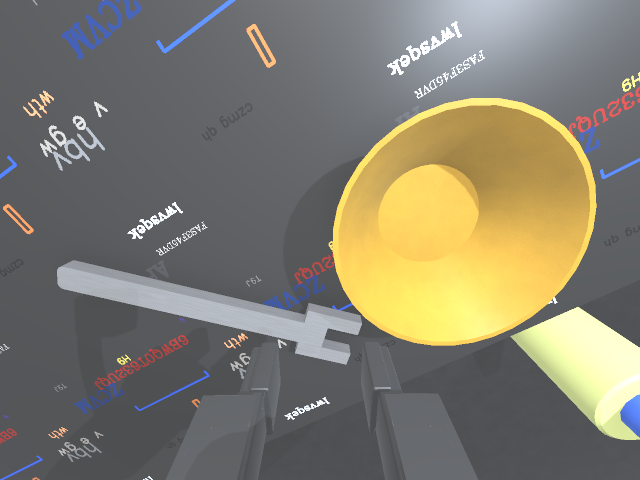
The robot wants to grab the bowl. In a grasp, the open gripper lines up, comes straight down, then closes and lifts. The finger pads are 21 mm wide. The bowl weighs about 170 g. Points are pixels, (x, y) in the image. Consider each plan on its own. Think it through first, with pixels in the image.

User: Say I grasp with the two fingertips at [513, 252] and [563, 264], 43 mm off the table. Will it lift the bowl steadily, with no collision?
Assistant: Way in: clear.
The fingers overlap it by 18 mm from their tips.
Width at the pads: 15 mm
Once gripped, the pads press on it about 20° from head-on.
Weight: about 170 g
Center of mass: [439, 224], 72 mm horizontally from the middle of where it's gripped
That's more twist than the pads can resist.
Answer: No

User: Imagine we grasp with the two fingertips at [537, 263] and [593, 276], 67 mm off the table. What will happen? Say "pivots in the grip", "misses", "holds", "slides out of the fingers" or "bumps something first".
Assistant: Way in: clear.
Between the pads: nothing. They close 5 mm short of it.
Answer: misses
